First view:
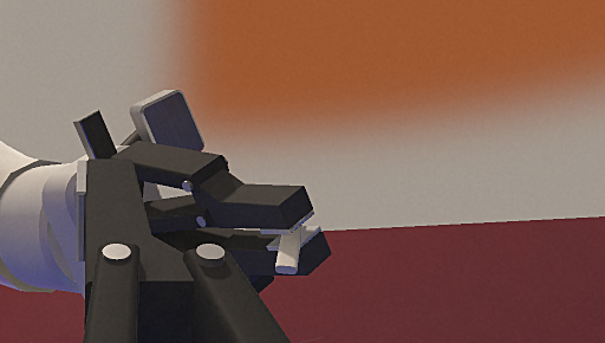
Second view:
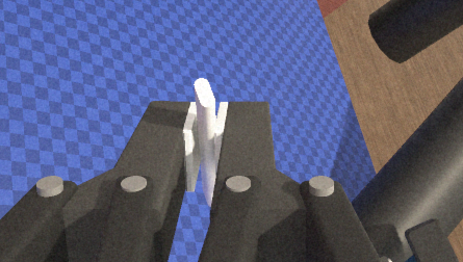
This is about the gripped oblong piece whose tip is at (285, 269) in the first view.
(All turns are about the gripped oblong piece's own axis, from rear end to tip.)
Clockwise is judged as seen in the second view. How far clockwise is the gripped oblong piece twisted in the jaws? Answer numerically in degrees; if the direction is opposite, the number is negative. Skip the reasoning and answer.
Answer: -22
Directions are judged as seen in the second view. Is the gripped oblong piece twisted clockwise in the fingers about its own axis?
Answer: no
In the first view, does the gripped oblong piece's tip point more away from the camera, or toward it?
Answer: toward
